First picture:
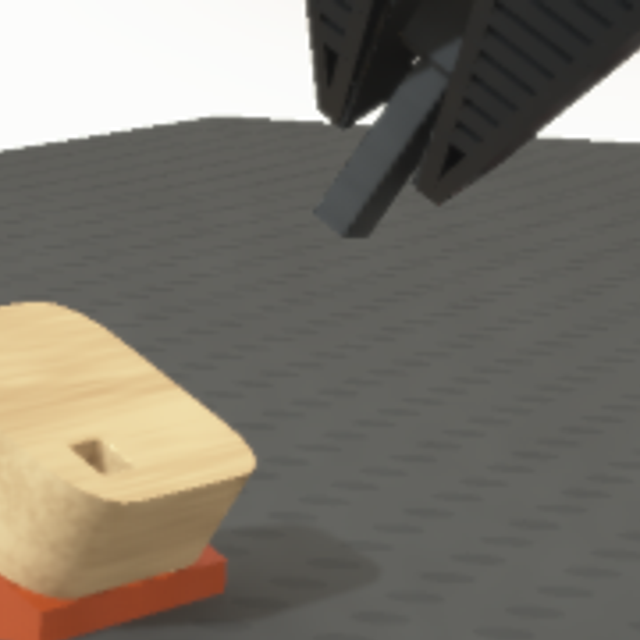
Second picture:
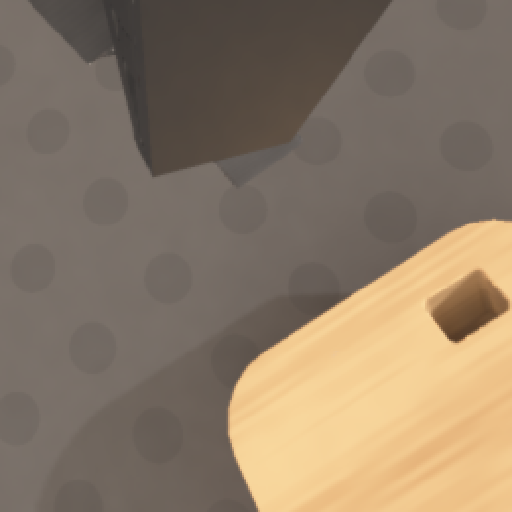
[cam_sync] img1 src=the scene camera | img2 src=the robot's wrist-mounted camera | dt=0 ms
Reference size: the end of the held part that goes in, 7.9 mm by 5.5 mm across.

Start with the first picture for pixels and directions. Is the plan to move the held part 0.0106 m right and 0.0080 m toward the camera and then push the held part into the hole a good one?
No. That move goes the wrong way. Swing the held part's back end 3° left and 3° toward the camera, pivoting on its tip. Move the held part 0.0106 m left and 0.0080 m toward the camera. Then guide it straight in.
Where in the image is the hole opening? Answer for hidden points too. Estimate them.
(102, 456)
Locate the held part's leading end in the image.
(340, 225)
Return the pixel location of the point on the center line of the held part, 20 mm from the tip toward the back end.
(433, 90)
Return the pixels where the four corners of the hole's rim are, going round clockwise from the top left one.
(67, 445), (101, 437), (137, 466), (103, 474)
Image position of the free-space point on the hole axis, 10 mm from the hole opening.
(140, 392)
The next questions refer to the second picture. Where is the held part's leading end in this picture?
(257, 147)
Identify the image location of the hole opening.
(465, 304)
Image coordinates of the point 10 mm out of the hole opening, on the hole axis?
(452, 270)
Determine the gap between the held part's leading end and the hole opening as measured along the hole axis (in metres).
0.0394 m
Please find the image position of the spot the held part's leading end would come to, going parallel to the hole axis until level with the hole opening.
(359, 307)
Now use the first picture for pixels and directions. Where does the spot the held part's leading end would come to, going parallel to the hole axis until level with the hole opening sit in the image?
(184, 478)
